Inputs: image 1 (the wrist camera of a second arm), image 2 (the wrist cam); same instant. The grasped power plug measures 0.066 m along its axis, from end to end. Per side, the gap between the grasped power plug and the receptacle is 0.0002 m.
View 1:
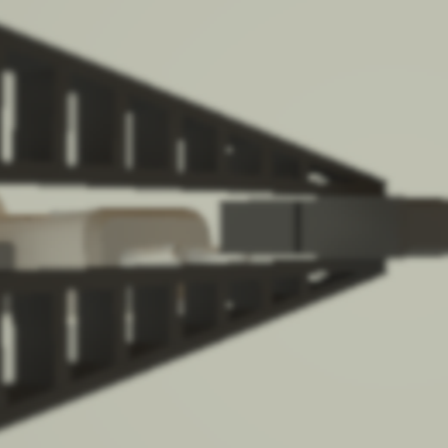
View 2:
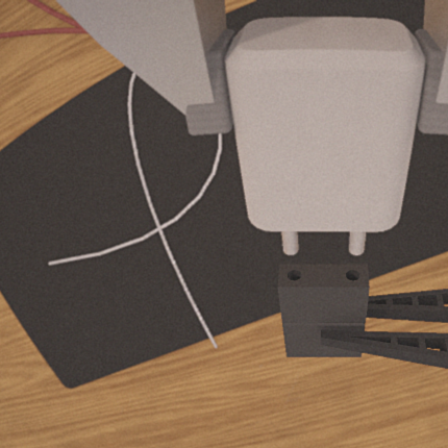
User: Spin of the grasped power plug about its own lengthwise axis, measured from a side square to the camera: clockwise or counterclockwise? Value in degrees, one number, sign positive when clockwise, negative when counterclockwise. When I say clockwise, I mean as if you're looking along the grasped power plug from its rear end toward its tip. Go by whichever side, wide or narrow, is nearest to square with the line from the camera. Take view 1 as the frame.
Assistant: -3
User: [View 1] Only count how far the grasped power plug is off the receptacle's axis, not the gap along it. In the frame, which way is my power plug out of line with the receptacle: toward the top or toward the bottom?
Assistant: bottom
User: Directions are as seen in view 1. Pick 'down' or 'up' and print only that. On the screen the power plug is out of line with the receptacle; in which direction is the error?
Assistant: down
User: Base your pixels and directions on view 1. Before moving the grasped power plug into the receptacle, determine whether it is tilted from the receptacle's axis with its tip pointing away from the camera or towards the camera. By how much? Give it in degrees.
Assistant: 0°
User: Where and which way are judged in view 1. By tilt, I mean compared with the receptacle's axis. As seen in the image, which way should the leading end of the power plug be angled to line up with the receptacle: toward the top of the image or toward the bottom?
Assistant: bottom
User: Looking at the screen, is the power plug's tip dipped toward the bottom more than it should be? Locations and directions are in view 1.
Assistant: No
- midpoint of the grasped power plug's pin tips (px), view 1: (215, 253)
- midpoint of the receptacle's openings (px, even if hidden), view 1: (272, 227)
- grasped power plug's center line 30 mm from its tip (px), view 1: (125, 263)
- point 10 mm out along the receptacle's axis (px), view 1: (237, 227)
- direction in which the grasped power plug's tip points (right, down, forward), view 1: [0.81, -0.09, -0.58]
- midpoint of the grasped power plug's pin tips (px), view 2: (323, 250)
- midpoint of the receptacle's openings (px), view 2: (323, 275)
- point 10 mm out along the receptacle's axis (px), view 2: (323, 252)
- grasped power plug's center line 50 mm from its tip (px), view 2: (324, 97)
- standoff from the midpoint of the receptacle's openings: 16.2 mm
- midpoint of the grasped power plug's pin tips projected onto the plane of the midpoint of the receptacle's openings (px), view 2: (323, 287)
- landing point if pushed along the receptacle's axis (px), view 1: (272, 254)
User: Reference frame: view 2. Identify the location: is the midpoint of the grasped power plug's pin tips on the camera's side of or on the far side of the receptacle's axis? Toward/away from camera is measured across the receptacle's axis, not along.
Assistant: camera's side
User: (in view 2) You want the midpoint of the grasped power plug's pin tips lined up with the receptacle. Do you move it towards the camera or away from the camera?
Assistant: away
